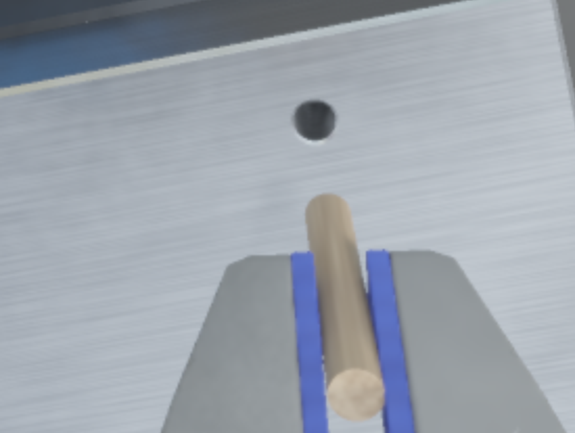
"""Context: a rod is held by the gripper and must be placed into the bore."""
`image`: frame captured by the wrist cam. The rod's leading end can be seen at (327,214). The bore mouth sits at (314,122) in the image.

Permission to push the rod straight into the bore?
Yes. It's lined up and straight, so push it straight in.
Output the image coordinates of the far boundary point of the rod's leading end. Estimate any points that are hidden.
(331,236)
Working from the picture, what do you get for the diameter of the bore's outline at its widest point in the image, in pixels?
43
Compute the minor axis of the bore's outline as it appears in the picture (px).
40
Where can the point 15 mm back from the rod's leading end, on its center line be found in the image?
(342,304)
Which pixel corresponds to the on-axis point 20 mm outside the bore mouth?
(328,216)
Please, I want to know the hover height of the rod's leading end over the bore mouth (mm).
19.6
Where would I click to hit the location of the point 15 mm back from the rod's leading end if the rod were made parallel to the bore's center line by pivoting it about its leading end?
(340,304)
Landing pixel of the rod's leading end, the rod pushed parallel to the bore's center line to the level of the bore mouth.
(314,122)
